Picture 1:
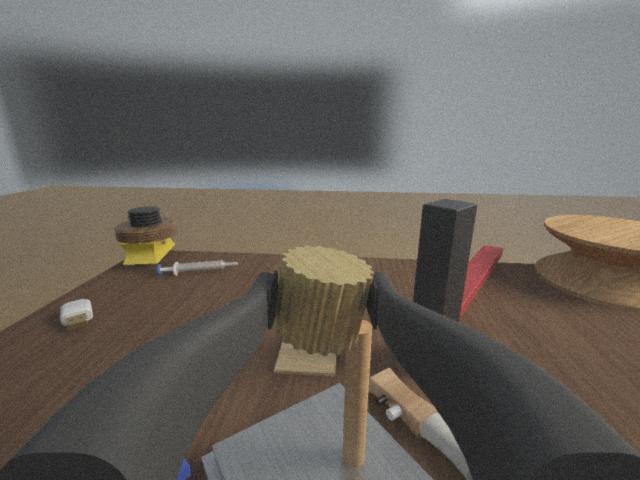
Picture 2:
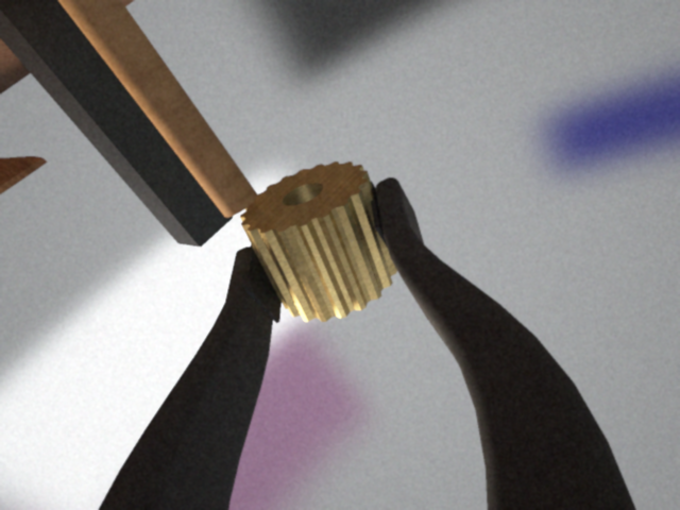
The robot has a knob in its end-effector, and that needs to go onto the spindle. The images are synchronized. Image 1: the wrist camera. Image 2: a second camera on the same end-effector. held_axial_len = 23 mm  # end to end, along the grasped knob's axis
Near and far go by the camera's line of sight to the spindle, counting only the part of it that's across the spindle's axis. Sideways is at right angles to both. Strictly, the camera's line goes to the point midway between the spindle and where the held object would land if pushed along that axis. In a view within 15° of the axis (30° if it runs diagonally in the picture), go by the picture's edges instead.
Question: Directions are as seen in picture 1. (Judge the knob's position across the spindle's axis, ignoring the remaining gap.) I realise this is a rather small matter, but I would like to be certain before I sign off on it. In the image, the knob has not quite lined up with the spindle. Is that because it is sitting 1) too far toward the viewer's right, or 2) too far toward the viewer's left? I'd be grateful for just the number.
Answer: 2
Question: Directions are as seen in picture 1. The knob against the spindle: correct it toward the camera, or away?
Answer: away
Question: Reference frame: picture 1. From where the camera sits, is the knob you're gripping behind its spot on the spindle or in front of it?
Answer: In front
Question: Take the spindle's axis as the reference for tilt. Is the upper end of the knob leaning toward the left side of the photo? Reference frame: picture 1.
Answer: No
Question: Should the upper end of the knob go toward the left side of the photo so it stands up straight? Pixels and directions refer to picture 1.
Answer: Yes
